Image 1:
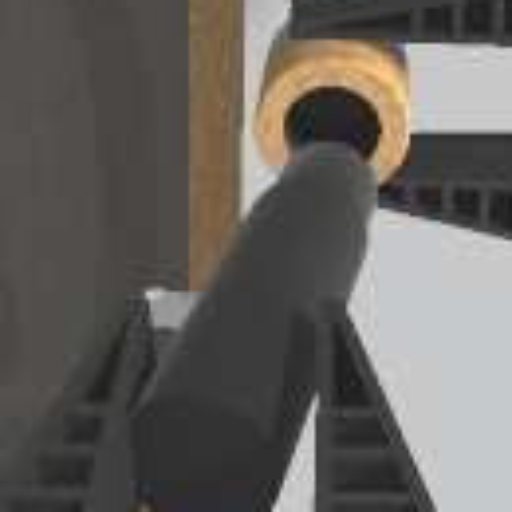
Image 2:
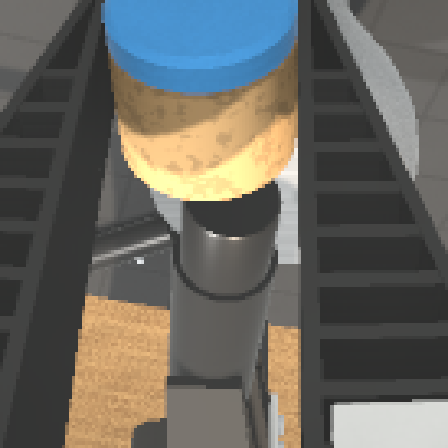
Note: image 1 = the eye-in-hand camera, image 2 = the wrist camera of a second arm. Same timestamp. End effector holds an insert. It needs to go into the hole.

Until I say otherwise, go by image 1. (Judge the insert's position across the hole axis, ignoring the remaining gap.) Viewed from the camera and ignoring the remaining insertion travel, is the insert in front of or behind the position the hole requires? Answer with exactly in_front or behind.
behind
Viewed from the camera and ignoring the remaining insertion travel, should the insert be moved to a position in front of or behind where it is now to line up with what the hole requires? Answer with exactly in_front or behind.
in_front
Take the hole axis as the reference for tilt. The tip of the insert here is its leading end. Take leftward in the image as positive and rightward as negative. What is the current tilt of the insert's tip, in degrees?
-9°
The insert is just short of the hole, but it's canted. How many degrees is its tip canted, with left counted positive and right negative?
-9°
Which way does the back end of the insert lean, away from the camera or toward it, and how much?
Toward the camera, 6 degrees.
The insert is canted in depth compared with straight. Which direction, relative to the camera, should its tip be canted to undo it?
Toward the camera
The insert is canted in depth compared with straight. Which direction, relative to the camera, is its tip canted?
Away from the camera
